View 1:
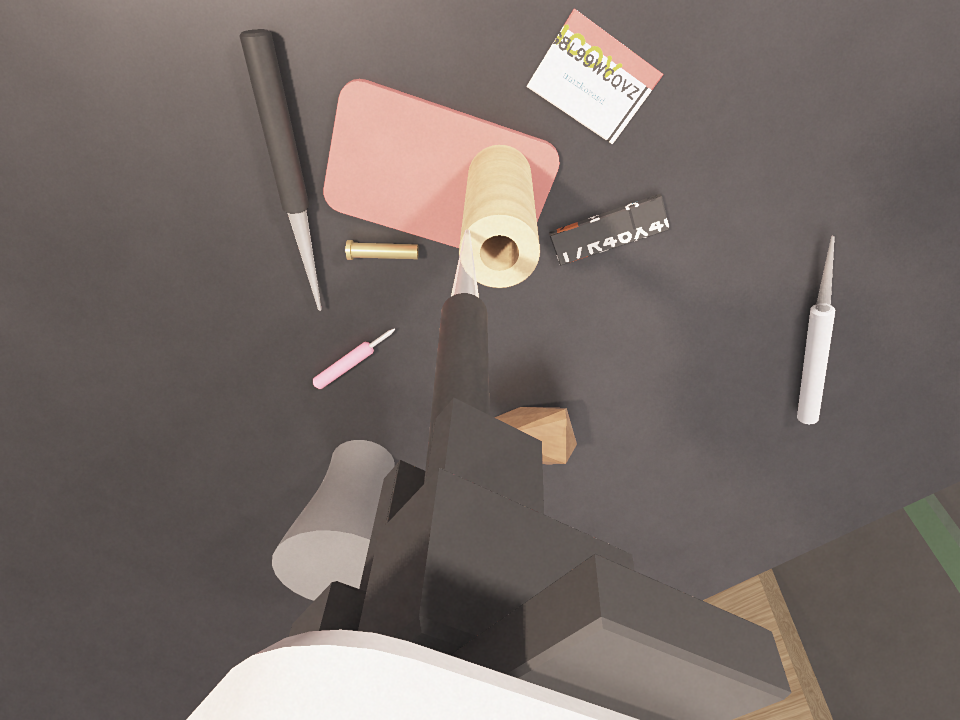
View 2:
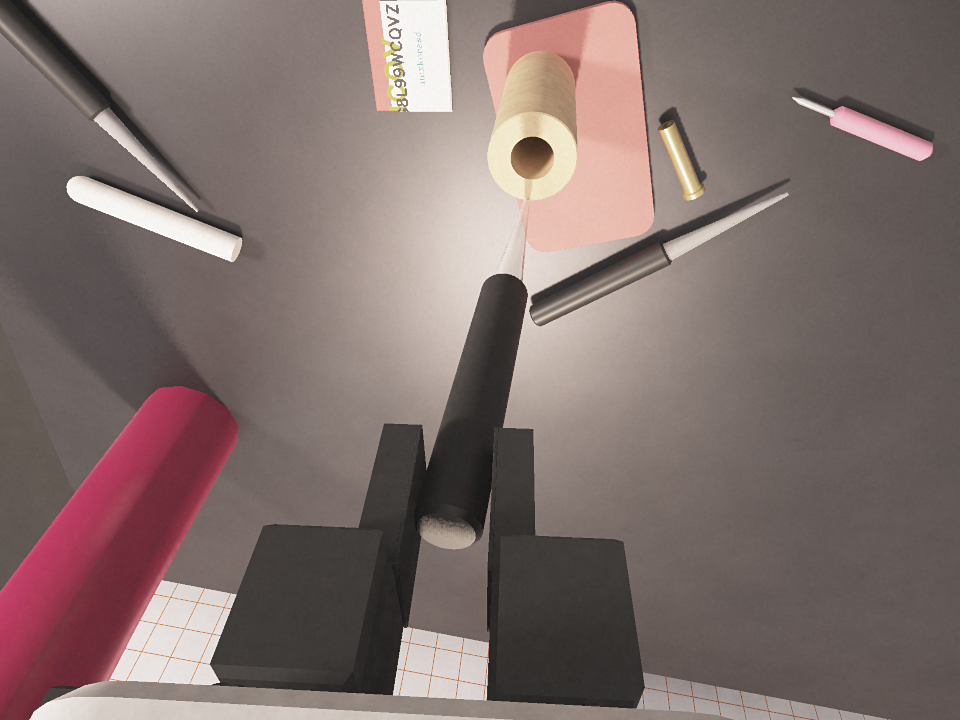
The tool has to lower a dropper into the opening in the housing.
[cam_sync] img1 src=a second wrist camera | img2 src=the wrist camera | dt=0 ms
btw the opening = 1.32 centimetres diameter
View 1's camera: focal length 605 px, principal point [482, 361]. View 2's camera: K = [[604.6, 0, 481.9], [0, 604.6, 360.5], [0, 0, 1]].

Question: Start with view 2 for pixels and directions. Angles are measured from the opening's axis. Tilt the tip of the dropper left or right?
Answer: Left

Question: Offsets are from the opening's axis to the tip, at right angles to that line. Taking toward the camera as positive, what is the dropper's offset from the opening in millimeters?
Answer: -13.1 mm

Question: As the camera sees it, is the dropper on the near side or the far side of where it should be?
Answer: the far side

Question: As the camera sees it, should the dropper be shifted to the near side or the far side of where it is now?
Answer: the near side
